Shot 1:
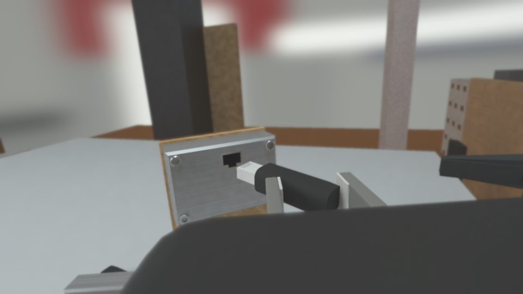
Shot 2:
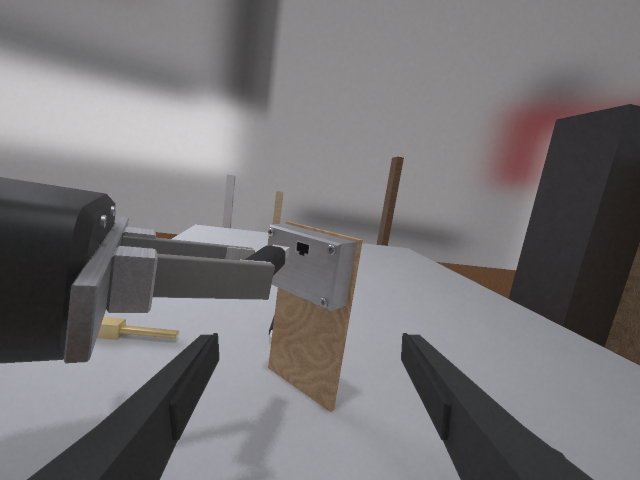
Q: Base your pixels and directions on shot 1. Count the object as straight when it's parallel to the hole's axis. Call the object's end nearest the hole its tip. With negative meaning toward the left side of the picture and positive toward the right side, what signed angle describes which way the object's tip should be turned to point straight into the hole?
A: +27°

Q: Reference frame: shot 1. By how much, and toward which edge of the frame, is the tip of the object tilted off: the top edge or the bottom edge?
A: 4° toward the top edge

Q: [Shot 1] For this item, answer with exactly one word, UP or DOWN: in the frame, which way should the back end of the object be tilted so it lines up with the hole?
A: UP
